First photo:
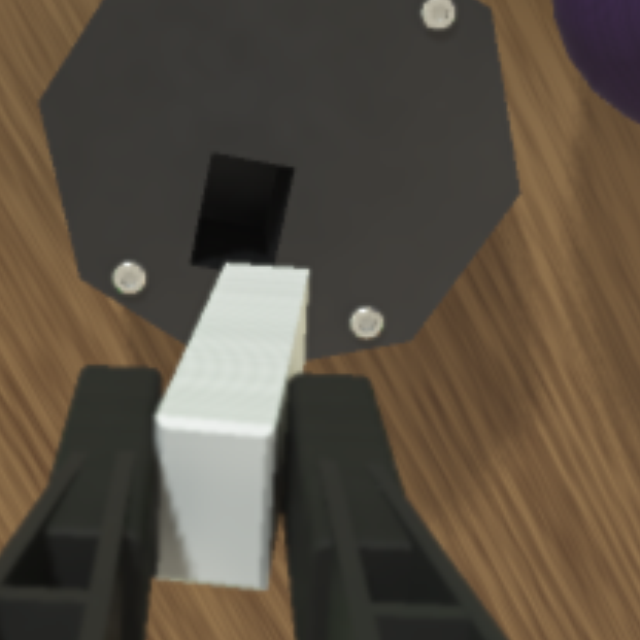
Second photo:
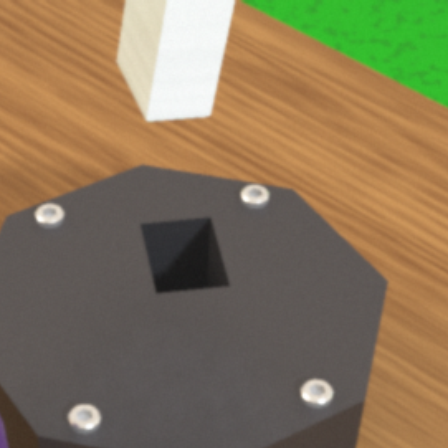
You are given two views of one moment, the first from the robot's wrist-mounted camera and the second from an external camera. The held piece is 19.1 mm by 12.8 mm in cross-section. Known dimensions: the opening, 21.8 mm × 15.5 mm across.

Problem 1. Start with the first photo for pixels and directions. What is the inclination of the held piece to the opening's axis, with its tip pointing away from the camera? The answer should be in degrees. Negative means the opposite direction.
2
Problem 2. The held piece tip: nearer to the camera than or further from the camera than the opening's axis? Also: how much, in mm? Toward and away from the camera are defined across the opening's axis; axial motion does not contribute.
Further, 7.8 mm
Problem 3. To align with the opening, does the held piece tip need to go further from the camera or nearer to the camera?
Nearer
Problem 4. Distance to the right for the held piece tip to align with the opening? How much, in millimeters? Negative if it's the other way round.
-2.3
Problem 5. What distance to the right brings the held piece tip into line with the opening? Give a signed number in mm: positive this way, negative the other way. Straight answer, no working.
-2.3
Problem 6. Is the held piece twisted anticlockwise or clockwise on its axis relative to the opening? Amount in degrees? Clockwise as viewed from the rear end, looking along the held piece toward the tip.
Anticlockwise, 9 deg
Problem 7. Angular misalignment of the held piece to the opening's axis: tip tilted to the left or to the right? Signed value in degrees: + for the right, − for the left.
7
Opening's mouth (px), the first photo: [241, 216]
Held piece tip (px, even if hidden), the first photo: [264, 323]
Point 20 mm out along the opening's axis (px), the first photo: [243, 247]
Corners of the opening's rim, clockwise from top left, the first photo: [211, 152], [295, 168], [271, 280], [189, 264]
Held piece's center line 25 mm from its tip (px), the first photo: [248, 380]
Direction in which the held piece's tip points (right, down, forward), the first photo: [0.16, -0.19, 0.97]
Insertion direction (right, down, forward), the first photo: [0.04, -0.22, 0.98]
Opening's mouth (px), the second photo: [184, 254]
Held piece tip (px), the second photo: [162, 91]
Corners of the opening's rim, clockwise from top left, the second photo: [139, 223], [210, 217], [230, 286], [156, 293]
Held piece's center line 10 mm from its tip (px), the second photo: [170, 47]
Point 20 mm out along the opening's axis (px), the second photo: [187, 179]
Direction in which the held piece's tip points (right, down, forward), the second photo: [-0.13, 0.65, 0.75]
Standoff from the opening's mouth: 36.5 mm
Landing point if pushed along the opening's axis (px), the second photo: [158, 234]
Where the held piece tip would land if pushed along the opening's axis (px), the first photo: [257, 256]
